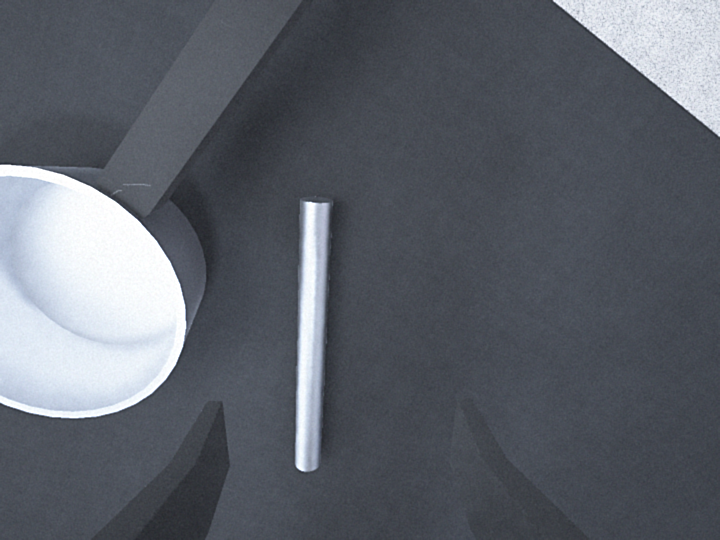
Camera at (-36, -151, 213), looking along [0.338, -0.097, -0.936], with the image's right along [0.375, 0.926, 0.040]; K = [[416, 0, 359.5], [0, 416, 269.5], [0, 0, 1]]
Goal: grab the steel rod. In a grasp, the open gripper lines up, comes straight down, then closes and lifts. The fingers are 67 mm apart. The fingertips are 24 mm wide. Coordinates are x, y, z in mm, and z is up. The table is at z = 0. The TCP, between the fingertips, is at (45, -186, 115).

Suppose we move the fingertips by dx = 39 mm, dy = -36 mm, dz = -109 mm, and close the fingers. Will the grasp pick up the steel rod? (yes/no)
yes

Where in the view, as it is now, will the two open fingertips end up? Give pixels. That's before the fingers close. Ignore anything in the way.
(251, 367) and (367, 366)

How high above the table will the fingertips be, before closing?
5 mm
